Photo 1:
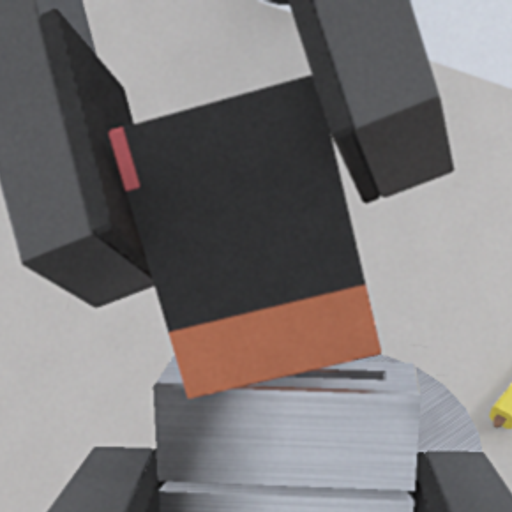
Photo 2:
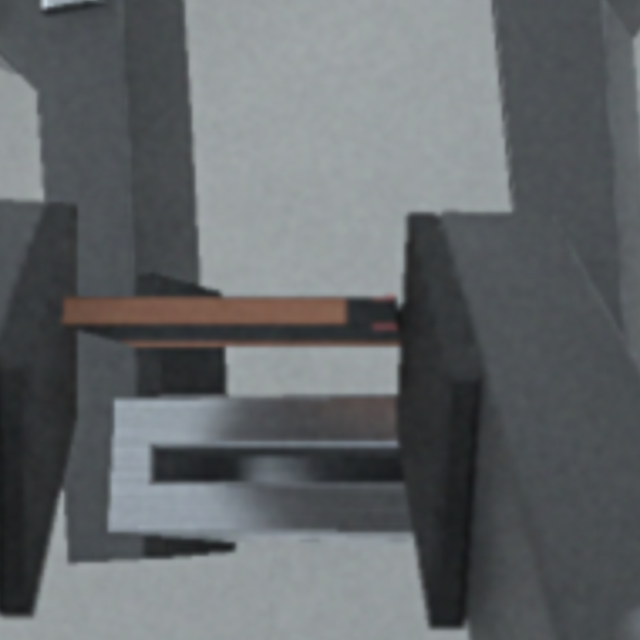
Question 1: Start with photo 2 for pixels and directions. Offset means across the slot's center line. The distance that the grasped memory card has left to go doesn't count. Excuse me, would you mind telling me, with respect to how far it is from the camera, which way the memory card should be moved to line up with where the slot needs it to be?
Nearer the camera
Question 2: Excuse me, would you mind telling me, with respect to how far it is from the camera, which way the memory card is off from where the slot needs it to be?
Too far from the camera
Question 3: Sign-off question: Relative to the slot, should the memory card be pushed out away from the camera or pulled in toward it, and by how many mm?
In toward the camera, 3.2 mm
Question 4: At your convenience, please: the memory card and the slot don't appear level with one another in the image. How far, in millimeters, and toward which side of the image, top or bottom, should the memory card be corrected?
Toward the bottom, 10.6 mm
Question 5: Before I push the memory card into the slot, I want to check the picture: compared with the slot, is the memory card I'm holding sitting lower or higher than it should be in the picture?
higher
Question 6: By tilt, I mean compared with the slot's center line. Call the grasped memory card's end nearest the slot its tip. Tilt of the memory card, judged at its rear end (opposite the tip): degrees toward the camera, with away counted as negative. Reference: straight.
16.1°
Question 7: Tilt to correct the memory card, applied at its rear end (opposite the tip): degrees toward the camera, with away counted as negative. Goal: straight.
-16.1°
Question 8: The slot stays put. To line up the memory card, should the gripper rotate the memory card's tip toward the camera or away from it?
Rotate the tip 16.1° toward the camera.
